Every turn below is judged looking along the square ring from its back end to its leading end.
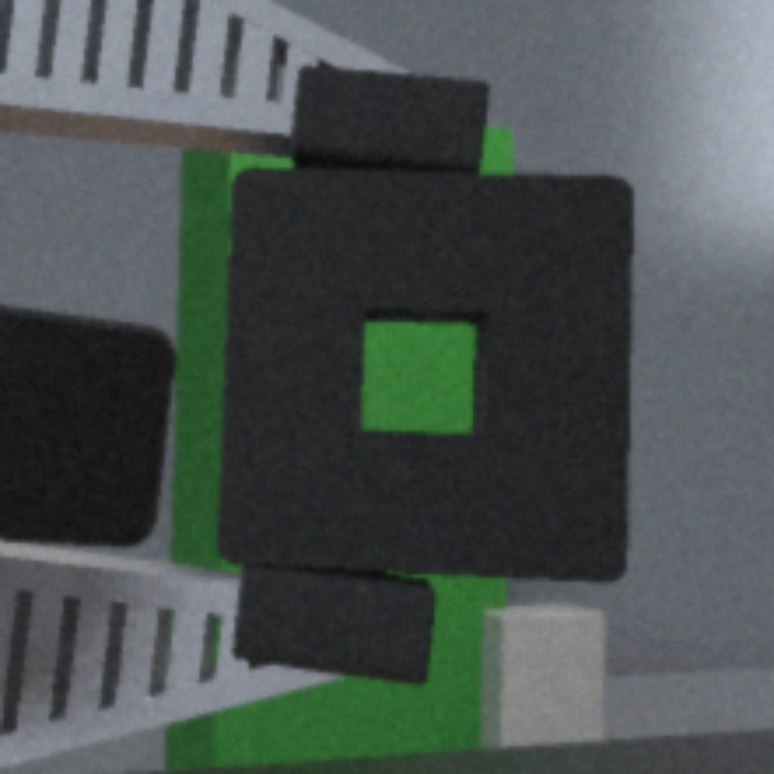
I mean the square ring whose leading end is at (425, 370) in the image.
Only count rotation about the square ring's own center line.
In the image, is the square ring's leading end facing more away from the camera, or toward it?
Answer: Toward

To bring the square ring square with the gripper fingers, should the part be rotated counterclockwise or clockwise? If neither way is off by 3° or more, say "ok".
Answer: Counterclockwise

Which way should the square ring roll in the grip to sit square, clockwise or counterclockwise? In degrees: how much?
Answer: Counterclockwise, 4°
